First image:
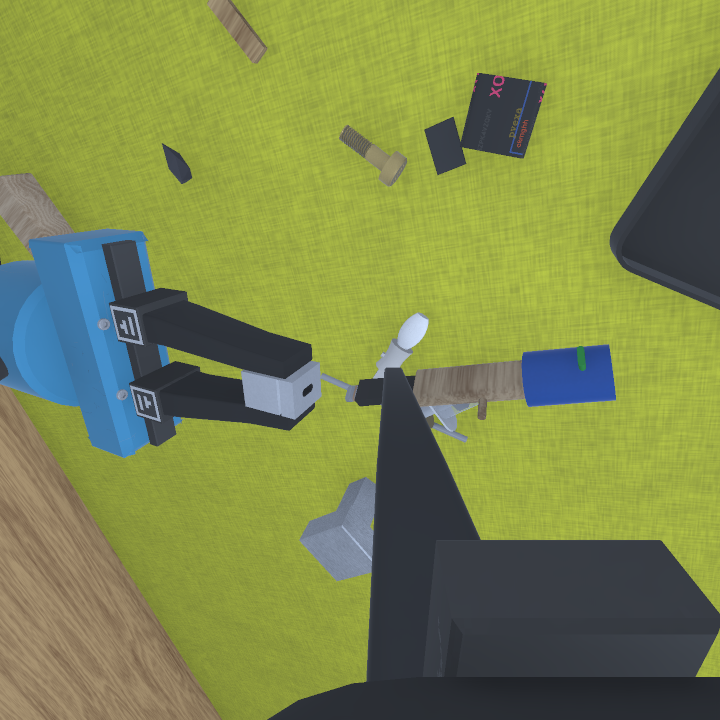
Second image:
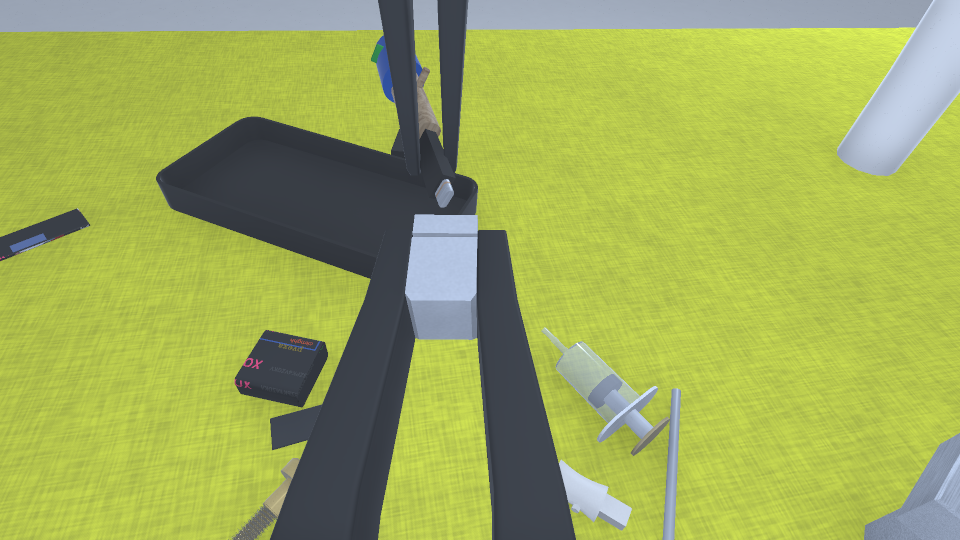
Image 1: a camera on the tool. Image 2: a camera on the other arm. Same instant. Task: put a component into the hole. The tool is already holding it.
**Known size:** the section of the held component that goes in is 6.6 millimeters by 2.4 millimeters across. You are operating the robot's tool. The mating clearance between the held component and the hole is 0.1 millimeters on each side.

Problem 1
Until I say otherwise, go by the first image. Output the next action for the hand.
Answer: Tilt the component's tail end 15° down in the image and 9° farther from the camera, pivoting on its tip. Twist it 31° clockwise, as seen from its tail end. Move the component 2.0 mm down in the image. Then push it straight in.

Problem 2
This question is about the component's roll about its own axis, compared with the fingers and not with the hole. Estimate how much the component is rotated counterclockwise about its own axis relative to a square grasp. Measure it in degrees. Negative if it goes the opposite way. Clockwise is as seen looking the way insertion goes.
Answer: +31
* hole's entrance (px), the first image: (307, 390)
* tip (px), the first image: (348, 393)
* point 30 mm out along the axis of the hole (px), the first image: (380, 407)
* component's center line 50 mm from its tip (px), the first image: (485, 382)
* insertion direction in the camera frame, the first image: [-0.90, -0.17, 0.39]
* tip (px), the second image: (446, 199)
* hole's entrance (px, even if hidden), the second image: (448, 240)
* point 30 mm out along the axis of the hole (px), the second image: (453, 163)
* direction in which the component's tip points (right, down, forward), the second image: [0.29, 0.75, -0.59]
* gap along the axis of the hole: 16.5 mm
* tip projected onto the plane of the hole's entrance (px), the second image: (443, 244)
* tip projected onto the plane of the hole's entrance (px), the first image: (309, 385)

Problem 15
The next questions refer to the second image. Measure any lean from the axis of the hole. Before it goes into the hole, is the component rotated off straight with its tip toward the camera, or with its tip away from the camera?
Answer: It's rotated with its tip toward the camera.

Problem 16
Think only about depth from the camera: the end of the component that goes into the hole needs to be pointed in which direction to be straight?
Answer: Away from the camera
